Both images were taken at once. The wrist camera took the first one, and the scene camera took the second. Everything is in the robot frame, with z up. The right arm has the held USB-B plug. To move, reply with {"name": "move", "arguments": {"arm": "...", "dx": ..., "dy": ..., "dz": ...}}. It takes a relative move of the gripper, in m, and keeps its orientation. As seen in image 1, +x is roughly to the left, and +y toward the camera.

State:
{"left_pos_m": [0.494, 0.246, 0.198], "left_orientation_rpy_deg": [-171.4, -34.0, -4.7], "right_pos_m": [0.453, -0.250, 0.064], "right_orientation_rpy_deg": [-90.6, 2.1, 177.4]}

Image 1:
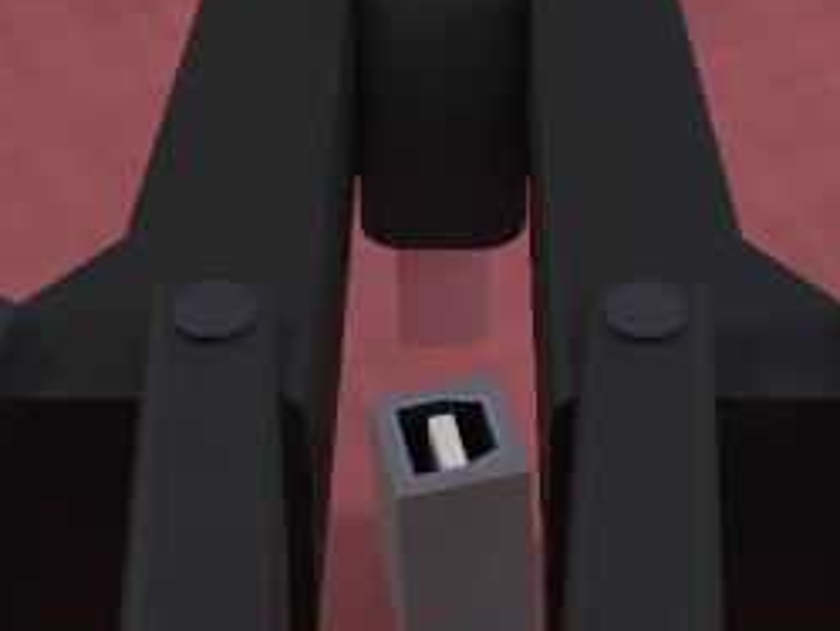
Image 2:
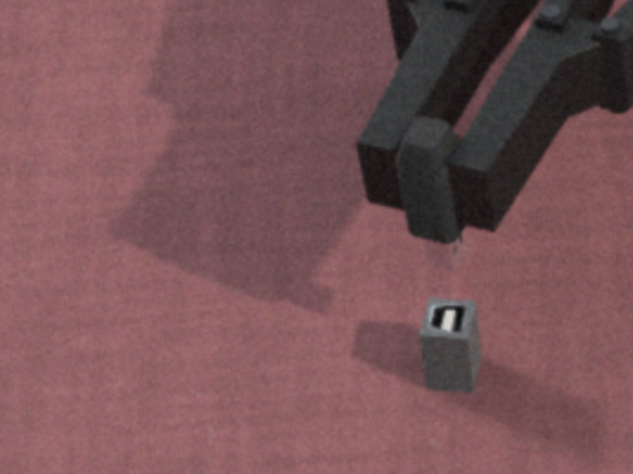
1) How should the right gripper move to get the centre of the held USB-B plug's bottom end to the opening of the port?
{"name": "move", "arguments": {"arm": "right", "dx": 0.000, "dy": -0.004, "dz": -0.017}}

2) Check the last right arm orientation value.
[-90.6, 2.1, 177.4]
